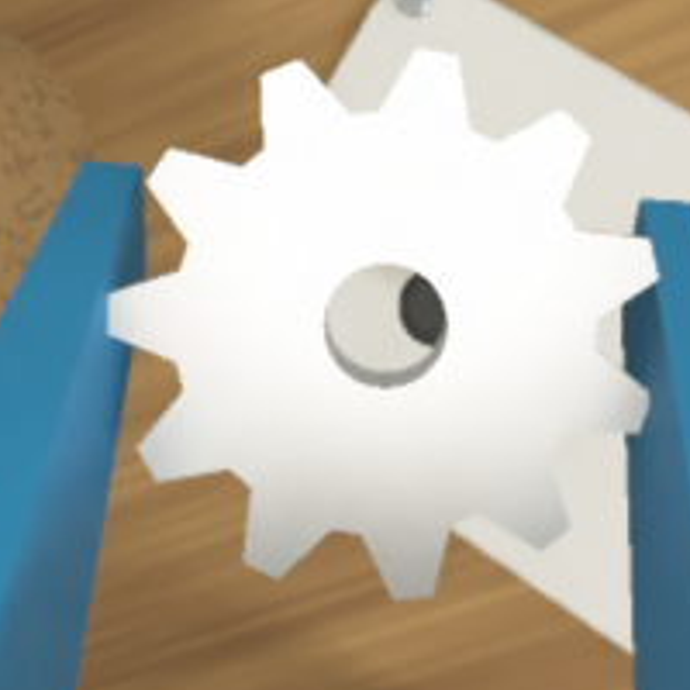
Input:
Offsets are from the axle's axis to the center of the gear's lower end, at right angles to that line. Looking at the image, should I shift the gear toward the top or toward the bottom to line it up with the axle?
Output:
Shift it toward the top of the image.
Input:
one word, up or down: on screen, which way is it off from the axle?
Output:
down
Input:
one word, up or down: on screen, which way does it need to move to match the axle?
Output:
up
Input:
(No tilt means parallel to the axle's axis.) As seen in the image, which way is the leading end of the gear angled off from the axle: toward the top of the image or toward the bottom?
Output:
top
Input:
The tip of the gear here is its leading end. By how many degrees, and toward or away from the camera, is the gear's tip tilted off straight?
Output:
19.8 degrees, away from the camera.
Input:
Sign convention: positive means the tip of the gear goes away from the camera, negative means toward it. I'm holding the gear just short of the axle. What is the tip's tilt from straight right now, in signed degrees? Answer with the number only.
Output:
19.8
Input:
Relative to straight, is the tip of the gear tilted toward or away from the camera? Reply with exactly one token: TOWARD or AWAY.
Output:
AWAY
